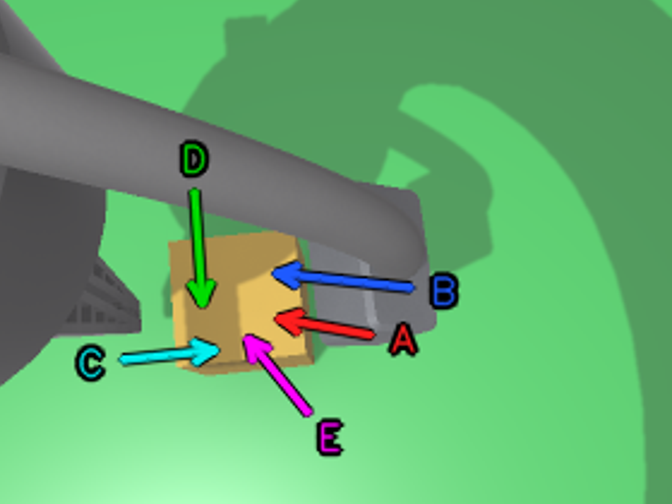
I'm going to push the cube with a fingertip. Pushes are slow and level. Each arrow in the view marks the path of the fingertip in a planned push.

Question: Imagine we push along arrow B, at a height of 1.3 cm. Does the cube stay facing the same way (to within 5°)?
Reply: No
